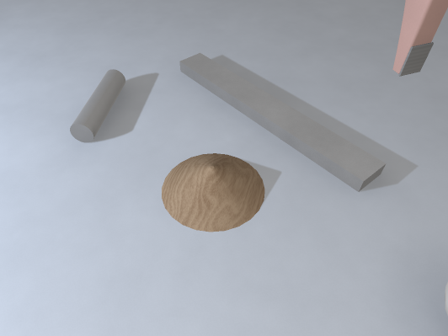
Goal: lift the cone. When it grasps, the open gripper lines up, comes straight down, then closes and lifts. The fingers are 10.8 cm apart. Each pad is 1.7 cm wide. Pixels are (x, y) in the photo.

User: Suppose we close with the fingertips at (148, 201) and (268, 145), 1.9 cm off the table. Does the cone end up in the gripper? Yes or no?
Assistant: No
